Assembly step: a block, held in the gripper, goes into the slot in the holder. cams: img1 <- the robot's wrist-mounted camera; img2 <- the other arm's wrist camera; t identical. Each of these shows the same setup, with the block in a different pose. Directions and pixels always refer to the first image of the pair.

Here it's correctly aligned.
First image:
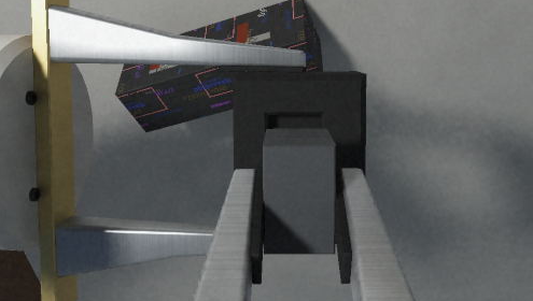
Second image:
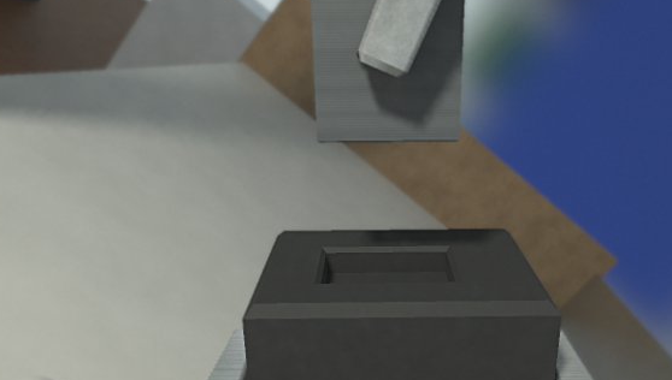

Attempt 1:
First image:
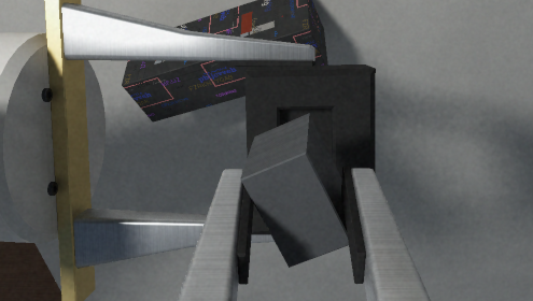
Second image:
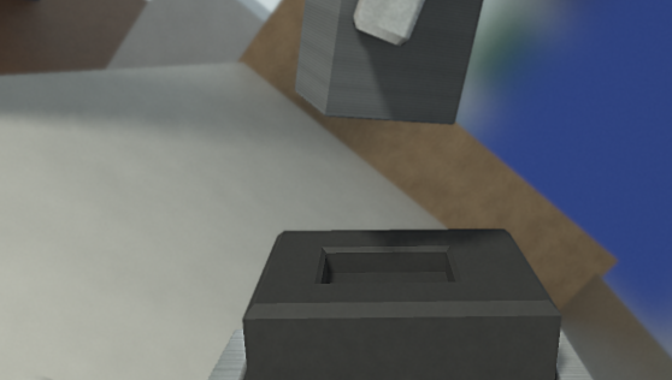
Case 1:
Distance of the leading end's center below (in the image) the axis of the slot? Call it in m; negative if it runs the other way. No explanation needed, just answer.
-0.002

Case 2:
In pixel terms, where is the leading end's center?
(301, 163)

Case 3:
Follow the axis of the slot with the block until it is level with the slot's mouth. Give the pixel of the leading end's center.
(298, 141)

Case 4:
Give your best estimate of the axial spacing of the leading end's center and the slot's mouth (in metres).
0.030 m

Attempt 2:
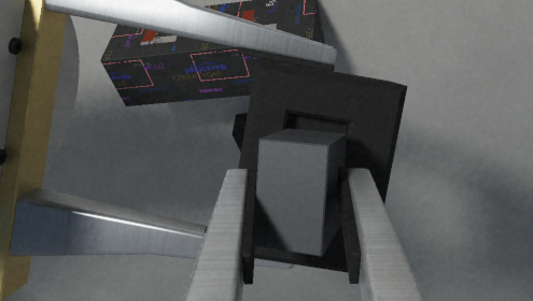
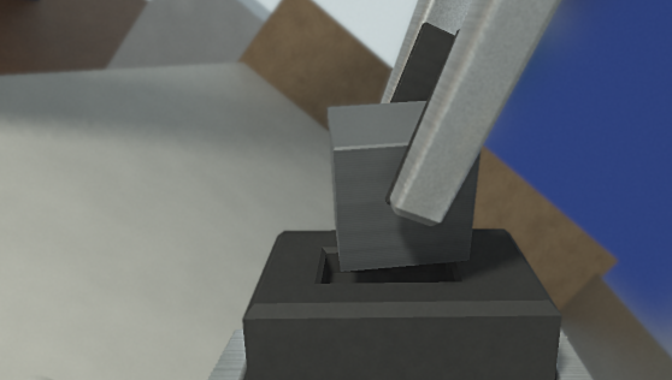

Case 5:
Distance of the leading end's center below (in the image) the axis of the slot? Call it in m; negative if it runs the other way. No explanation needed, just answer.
0.002

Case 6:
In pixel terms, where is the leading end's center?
(314, 176)

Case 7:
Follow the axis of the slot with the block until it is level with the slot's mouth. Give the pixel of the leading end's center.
(313, 172)

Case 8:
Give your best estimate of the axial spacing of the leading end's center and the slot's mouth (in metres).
0.004 m

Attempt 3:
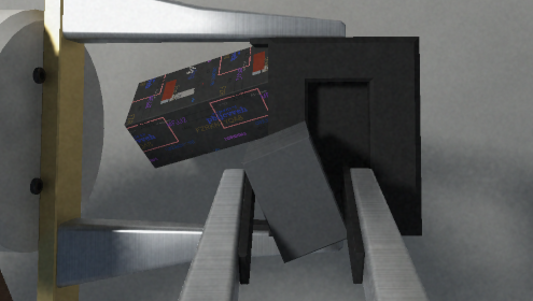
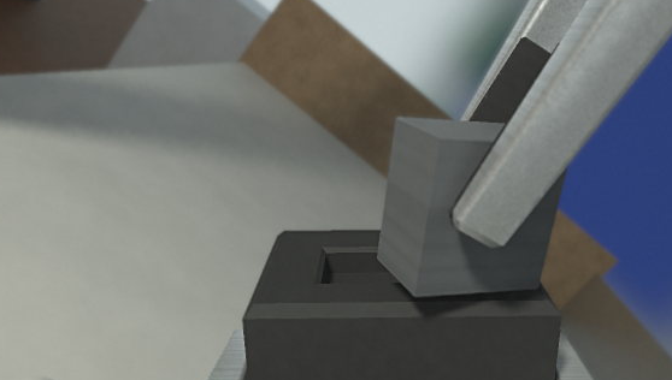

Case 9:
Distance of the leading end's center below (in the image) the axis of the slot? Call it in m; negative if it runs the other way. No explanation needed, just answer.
0.012

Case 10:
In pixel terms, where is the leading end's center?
(294, 173)

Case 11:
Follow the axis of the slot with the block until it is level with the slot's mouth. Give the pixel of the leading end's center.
(294, 172)

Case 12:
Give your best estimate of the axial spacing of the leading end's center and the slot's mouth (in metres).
0.003 m

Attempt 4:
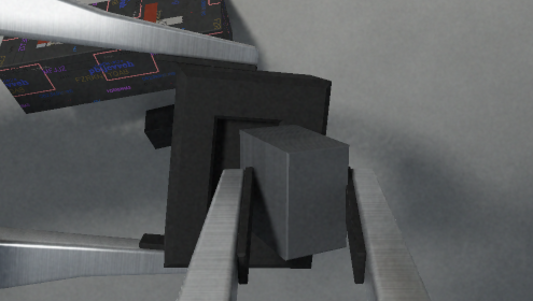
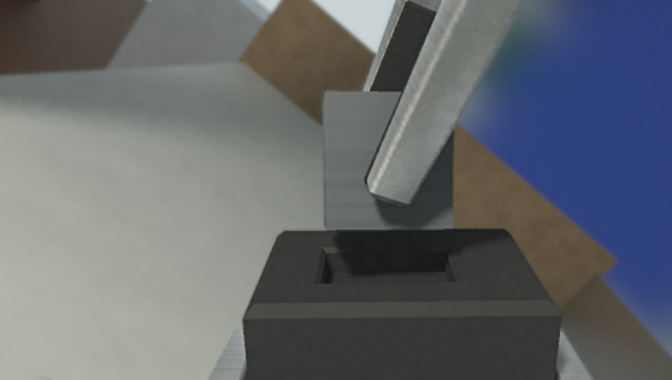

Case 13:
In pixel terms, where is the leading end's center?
(267, 172)

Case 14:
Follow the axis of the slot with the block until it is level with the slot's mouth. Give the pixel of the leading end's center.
(263, 167)

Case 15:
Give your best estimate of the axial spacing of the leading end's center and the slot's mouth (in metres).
0.005 m
